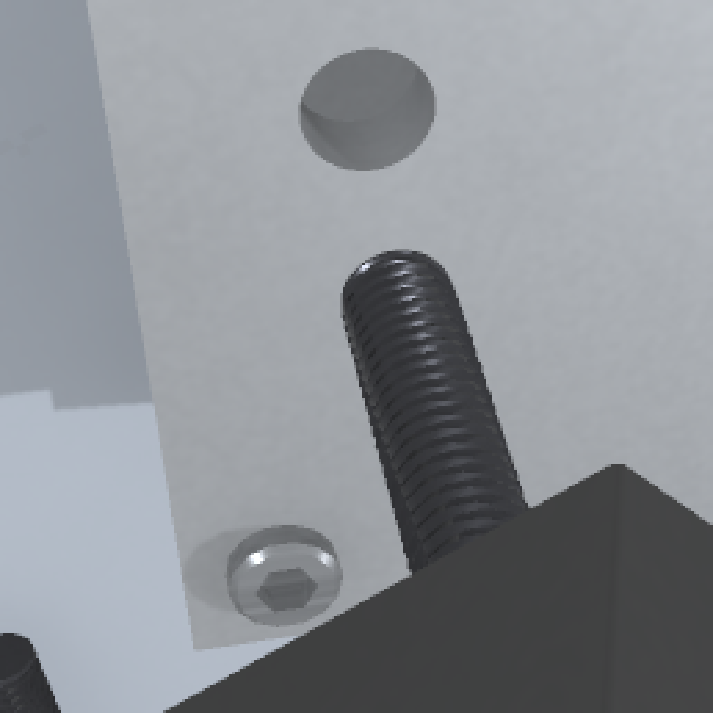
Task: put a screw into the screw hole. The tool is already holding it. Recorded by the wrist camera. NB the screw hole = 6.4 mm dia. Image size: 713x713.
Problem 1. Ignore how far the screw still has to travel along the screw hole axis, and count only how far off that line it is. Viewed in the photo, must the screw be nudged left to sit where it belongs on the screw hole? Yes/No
No
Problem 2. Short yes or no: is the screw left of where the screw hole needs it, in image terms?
Yes
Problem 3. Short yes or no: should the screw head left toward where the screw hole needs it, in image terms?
No
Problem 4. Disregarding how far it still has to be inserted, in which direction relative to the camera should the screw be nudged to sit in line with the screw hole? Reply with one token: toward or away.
toward
